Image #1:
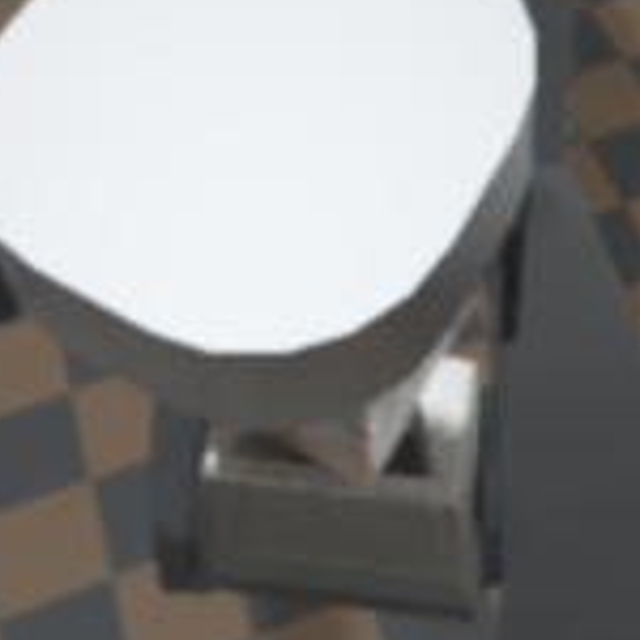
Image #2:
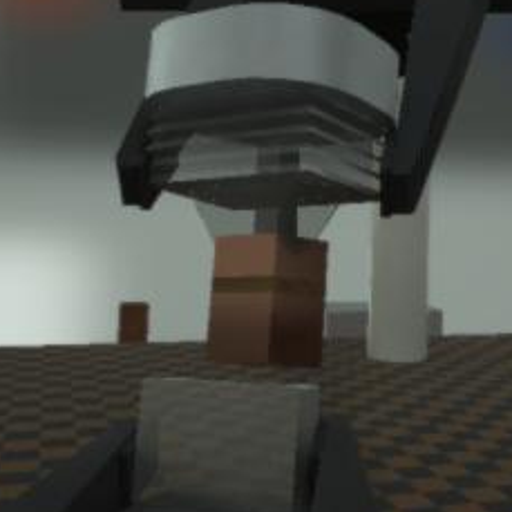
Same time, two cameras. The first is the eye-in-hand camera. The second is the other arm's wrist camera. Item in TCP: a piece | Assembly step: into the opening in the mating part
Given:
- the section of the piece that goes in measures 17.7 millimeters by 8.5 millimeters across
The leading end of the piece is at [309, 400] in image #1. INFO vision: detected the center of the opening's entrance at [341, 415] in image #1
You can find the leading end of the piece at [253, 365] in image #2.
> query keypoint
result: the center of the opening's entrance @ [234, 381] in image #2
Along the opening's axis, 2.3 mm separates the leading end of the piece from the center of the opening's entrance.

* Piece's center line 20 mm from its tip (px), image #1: [289, 285]
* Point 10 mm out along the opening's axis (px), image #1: [333, 361]
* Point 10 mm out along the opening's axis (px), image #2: [240, 310]
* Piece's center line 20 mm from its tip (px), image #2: [264, 227]
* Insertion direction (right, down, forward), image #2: [-0.05, 0.97, -0.25]
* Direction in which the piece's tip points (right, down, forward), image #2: [-0.05, 0.97, -0.25]
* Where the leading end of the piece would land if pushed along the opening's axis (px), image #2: [252, 382]
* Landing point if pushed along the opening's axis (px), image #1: [311, 412]
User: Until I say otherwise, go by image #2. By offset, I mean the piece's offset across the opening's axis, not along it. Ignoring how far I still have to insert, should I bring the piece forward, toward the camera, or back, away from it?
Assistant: I should bring it back.
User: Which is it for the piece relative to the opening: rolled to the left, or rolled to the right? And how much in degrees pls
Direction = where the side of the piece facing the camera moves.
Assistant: 21° left
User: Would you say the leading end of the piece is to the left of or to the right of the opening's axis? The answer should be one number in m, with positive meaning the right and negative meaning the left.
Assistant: 0.003
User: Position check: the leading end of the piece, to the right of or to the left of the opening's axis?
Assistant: Right
